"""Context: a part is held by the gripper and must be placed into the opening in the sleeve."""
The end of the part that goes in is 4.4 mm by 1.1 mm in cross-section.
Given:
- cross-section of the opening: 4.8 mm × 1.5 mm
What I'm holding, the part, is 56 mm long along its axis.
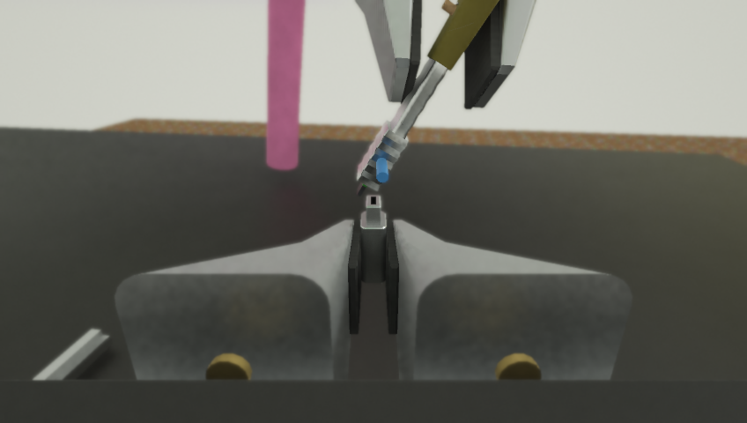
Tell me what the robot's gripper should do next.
Swing the part's tail end 30° left, pivoting on its tip. Move the part 3.8 mm right and 1.5 mm away from the camera. Then push it straight in.

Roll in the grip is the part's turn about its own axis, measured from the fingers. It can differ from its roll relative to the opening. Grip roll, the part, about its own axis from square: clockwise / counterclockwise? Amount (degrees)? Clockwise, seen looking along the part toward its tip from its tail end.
Hard to tell from this view: somewhere between 4° clockwise and 24° counterclockwise. I'd look again from closer, or from another side.

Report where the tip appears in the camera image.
(358, 192)

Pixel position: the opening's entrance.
(373, 200)

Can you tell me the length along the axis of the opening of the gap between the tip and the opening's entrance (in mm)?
3.0 mm

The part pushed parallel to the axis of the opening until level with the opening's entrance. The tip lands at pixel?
(359, 202)

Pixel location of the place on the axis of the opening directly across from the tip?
(373, 190)
